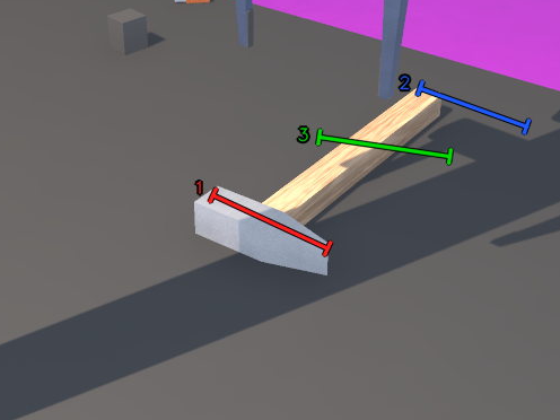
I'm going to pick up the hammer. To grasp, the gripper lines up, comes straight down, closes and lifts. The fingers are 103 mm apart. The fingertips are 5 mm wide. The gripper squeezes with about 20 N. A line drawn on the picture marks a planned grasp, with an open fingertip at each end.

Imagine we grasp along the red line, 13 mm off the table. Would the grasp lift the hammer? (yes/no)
yes
